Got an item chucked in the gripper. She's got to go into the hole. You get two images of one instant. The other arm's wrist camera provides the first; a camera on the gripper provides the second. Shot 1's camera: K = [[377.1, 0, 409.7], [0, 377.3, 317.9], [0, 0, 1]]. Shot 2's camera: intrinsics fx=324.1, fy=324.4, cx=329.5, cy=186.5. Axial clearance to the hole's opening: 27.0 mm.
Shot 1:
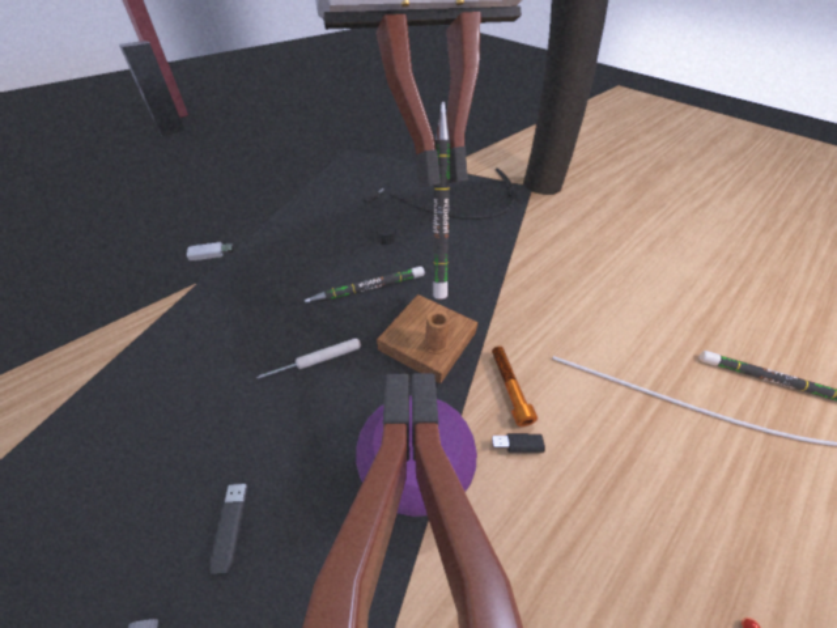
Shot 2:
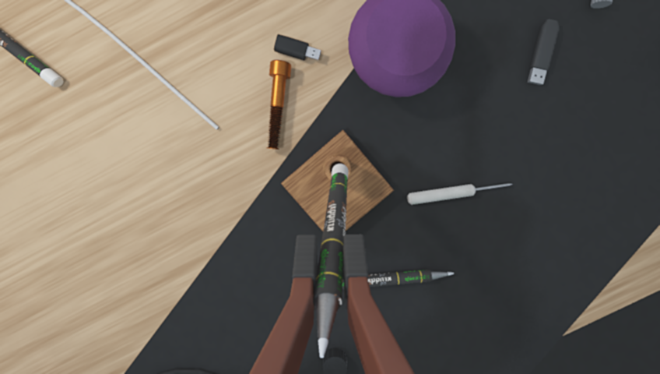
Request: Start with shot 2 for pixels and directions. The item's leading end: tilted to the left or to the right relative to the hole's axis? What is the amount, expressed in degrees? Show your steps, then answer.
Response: Leading end at (340, 170)
50 mm back along its center line: (336, 210)
If it were straight, that would be at (343, 174)
The difference has a component of 6.8 px to the left
At about 1.86 px/mm, that's 6.8 / 1.86 = 3.7 mm
Its rear end leans asin(3.7 / 50) = 4° that way, so its leading end points to the right
So: Right, 4 degrees

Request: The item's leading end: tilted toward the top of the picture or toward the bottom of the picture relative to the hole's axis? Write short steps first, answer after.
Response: Leading end at (340, 170)
50 mm back along its center line: (336, 210)
If it were straight, that would be at (343, 174)
The difference has a component of 36.3 px toward the bottom of the picture
At about 1.85 px/mm, that's 36.3 / 1.85 = 19.6 mm
Its rear end leans asin(19.6 / 50) = 23° that way, so its leading end points toward the top of the picture
So: Up
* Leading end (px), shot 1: (440, 296)
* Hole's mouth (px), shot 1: (438, 318)
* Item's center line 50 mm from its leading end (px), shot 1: (441, 234)
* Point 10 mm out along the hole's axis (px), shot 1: (439, 310)
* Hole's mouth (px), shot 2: (337, 169)
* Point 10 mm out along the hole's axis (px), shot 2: (338, 169)
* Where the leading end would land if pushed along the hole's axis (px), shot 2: (339, 169)
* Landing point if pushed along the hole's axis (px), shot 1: (437, 319)
